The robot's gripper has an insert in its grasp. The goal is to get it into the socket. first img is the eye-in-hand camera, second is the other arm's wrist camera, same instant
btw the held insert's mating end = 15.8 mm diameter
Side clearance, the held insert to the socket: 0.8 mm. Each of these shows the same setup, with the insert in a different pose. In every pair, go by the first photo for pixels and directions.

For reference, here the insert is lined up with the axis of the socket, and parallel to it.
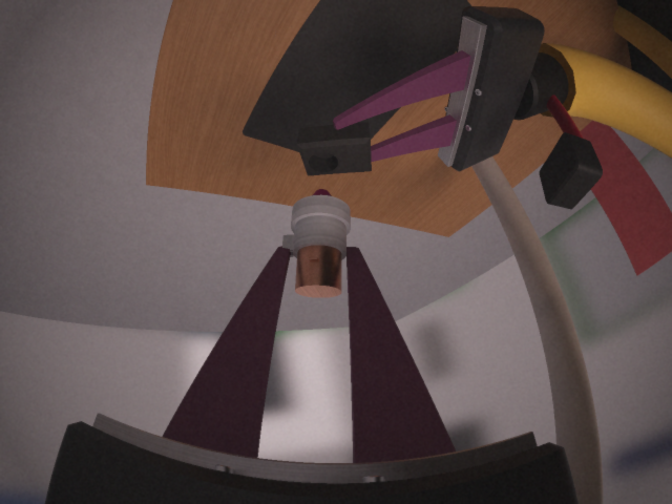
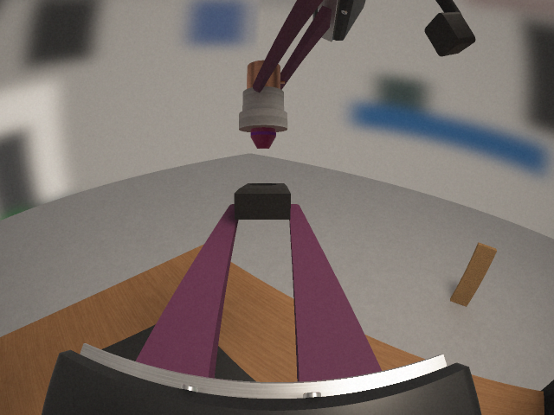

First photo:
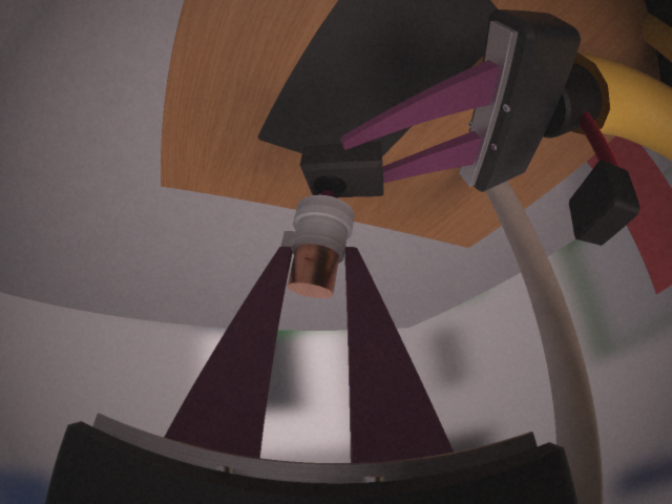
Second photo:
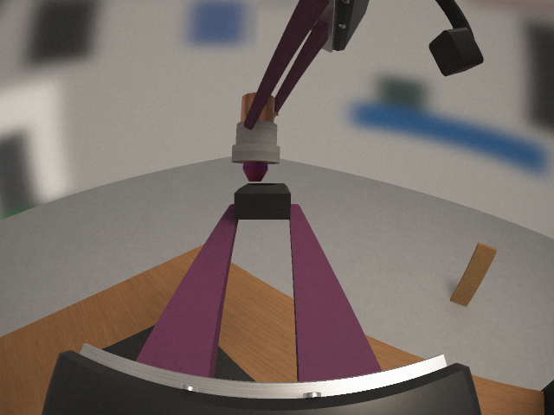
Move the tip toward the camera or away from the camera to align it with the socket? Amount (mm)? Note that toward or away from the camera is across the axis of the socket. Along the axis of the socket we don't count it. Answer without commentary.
Toward, 5.6 mm
